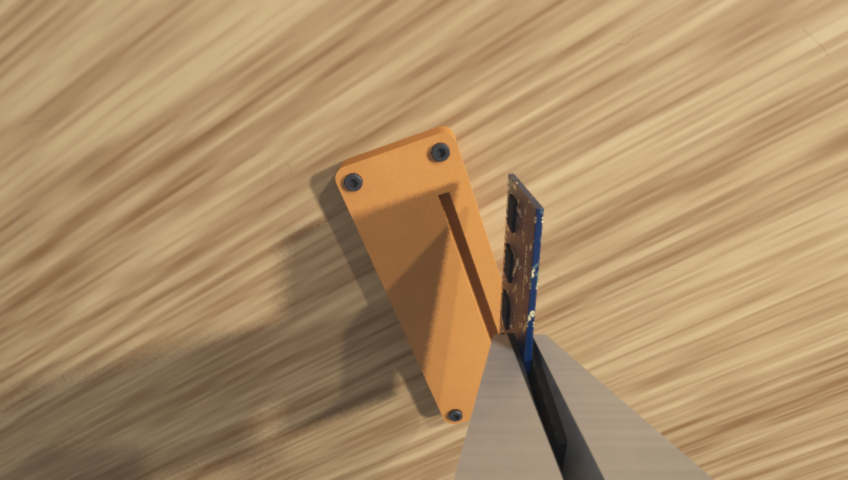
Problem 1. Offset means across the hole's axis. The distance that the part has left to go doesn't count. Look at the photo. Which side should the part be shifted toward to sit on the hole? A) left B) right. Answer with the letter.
A

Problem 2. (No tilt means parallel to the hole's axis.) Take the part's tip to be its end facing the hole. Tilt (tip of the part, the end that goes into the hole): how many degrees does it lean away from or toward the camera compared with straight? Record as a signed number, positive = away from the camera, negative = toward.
8°

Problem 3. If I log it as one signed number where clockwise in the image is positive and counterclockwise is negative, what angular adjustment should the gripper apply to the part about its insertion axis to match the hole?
-19°

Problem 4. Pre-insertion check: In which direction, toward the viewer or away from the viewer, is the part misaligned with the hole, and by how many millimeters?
Toward the viewer, 8.9 mm
